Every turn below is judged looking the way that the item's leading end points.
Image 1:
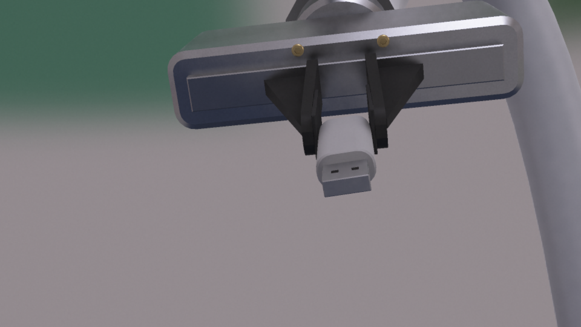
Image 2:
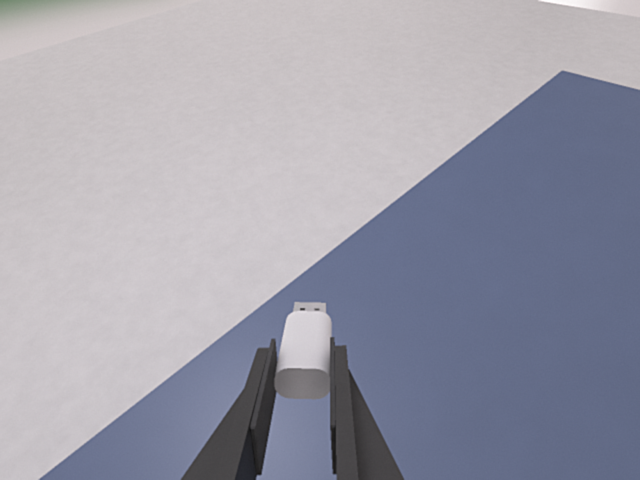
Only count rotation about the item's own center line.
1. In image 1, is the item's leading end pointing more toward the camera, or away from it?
toward
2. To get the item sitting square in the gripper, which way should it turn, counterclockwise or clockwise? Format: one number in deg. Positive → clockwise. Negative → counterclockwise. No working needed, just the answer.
-4
